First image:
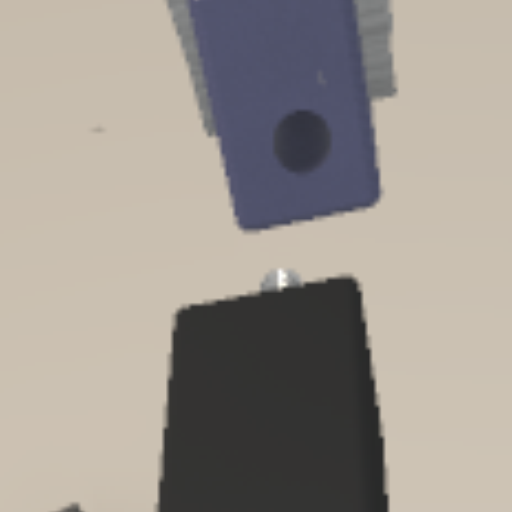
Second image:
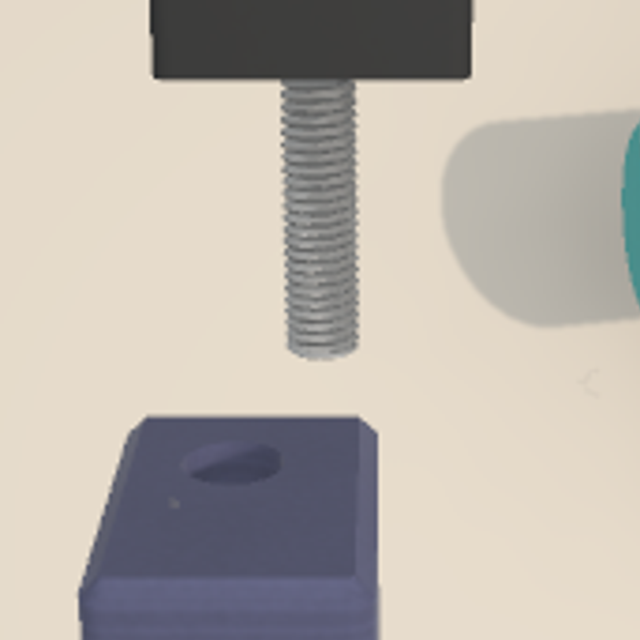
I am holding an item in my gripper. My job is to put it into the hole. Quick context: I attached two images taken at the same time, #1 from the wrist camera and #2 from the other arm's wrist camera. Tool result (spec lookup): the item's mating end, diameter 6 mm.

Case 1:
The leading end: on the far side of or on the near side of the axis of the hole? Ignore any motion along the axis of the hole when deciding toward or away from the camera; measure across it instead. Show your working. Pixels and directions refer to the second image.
The second image: leading end at (322, 347), hole at (233, 462)
The first image: leading end at (281, 289), hole at (302, 142)
Let g be the gap along the axis, d the offset away from the second image's camera, and s the offset to the right in the second image
s ≈ 7.1 mm
In the second image it looks 9.0 mm out along the axis: 0.91 g + 0.41 d - 0.01 s = 9.0
In the first image it looks 17.1 mm out along the axis: 0.35 g + 0.91 d + 0.21 s = 17.1
Solving: g = 2.7 mm, d = 16.1 mm
Final answer: far side
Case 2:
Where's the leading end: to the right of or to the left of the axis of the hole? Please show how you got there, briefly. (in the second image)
Leading end at (322, 347), hole at (233, 462)
Gap along the axis ≈ 2.6 mm
Pushed straight in, it lands at (323, 377)
Its miss has a component of 91.6 px right
Scale that way ≈ 12.99 px/mm
Offset = 91.6 / 12.99 = 7.1 mm
Final answer: right
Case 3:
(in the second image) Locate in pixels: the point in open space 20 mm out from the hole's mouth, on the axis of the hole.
(223, 195)
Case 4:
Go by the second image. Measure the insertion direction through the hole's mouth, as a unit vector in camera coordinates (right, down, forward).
[0.00, 0.91, 0.42]
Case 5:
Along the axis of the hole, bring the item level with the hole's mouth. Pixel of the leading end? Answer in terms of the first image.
(281, 280)
